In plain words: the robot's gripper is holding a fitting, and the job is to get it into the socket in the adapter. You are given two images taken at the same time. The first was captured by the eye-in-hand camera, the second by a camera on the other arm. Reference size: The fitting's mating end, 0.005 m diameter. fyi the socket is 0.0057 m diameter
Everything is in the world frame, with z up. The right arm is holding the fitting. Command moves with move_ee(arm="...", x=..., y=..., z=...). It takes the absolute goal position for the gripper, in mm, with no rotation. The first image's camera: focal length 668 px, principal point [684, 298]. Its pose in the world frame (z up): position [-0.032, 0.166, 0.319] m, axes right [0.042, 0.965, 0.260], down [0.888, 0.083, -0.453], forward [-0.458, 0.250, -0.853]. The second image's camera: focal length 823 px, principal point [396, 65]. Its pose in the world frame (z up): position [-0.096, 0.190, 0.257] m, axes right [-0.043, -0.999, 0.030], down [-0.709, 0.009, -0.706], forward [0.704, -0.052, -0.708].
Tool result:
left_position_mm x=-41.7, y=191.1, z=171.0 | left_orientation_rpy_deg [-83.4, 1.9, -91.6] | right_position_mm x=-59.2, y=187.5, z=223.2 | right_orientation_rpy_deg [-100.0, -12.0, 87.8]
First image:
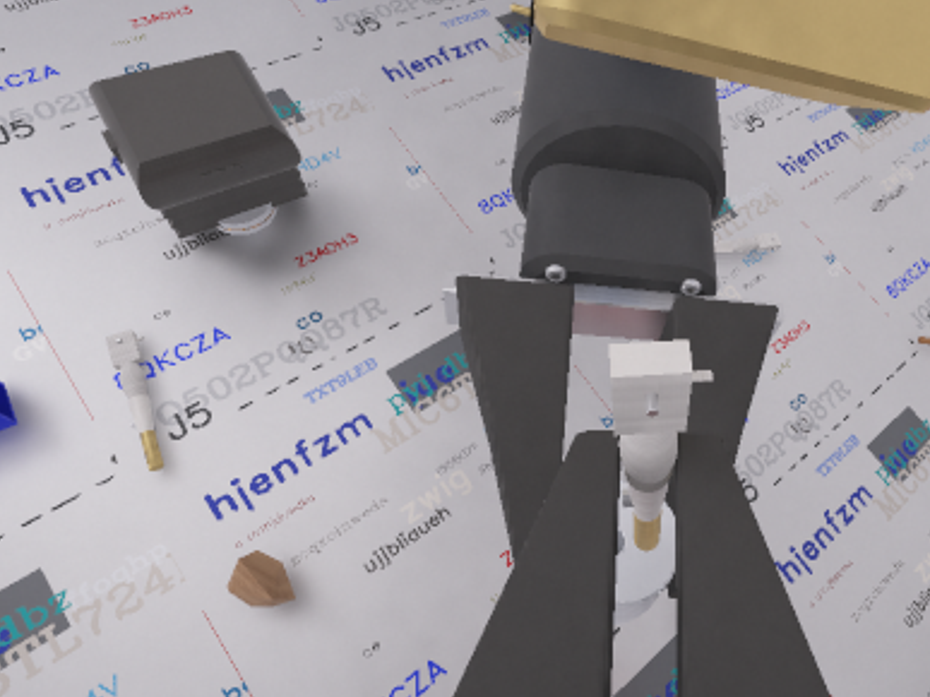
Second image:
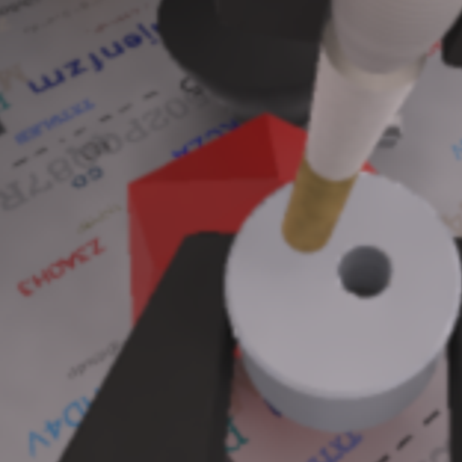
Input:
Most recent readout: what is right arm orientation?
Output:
[-100.0, -12.0, 87.8]
